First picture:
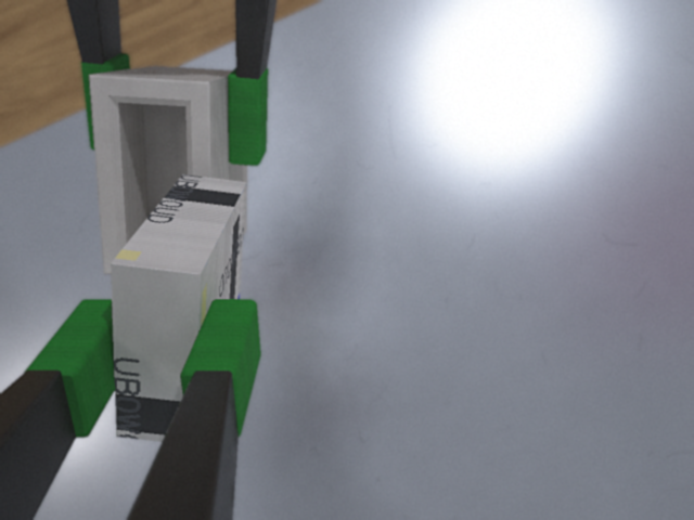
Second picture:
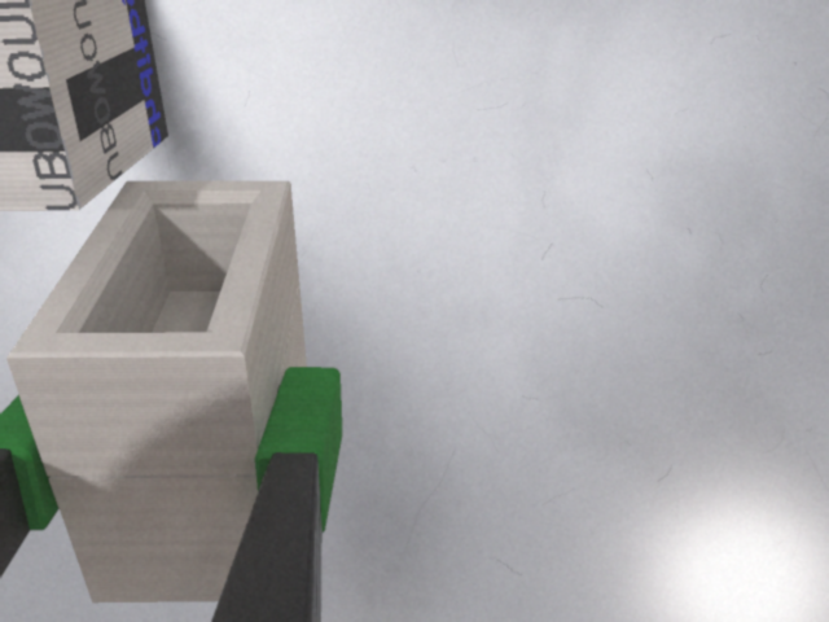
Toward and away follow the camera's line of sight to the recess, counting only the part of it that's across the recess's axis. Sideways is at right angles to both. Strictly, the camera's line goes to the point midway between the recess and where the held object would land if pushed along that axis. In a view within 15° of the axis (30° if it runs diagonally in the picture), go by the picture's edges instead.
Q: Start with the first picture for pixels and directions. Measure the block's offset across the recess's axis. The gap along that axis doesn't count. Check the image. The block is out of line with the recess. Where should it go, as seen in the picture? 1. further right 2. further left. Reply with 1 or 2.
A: 2

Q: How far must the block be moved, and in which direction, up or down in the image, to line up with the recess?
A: 11.6 mm up

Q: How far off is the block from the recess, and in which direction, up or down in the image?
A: 11.6 mm down

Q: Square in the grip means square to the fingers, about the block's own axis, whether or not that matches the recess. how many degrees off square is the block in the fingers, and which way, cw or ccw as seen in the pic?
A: 8° cw

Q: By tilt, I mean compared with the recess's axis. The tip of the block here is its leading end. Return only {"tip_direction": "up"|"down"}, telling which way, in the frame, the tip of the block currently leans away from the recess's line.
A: {"tip_direction": "up"}

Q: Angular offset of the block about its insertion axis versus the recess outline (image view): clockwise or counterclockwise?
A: clockwise

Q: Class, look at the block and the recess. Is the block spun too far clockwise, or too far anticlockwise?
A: clockwise

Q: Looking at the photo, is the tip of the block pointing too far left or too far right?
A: It's pointing too far left.

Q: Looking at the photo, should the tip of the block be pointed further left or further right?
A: It should be pointed further right.
